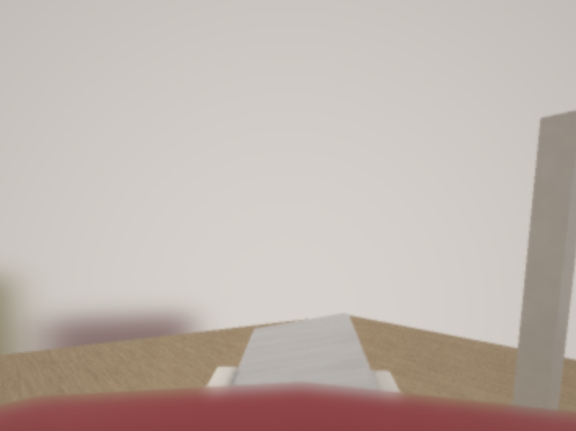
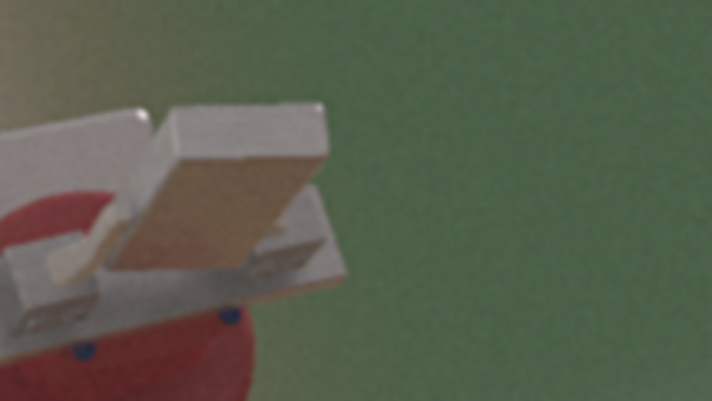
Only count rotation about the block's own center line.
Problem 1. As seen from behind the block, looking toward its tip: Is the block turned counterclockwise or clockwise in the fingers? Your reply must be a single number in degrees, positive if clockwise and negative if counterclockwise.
-12
